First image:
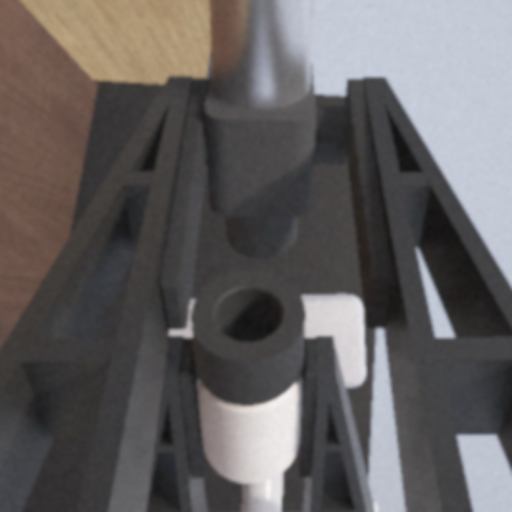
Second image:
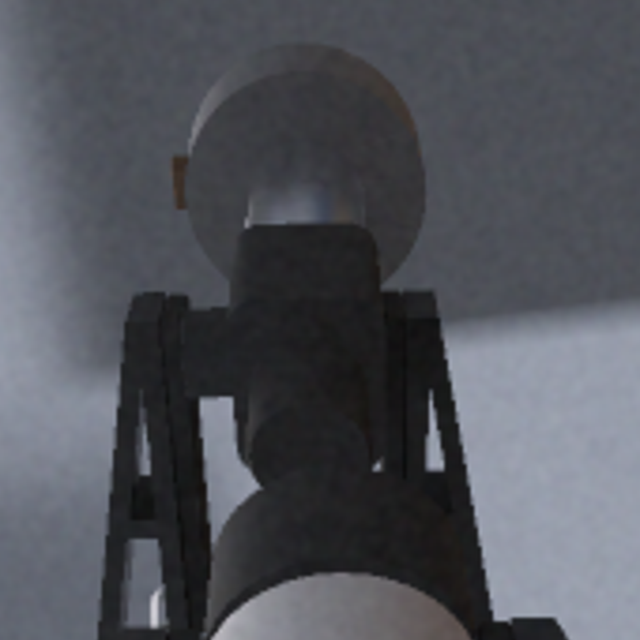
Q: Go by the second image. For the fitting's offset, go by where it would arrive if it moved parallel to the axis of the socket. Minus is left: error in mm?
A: -2 mm
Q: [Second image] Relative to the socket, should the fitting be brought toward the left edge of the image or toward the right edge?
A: It should be brought toward the right edge.
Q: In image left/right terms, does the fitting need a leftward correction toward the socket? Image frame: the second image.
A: No
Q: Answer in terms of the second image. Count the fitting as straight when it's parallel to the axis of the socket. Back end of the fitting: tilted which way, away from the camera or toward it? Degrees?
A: Toward the camera, 4°
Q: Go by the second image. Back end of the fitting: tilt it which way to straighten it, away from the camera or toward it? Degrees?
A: Away from the camera, 4°
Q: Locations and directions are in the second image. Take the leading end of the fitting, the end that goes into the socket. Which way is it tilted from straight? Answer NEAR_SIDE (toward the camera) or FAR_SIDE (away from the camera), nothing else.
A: FAR_SIDE
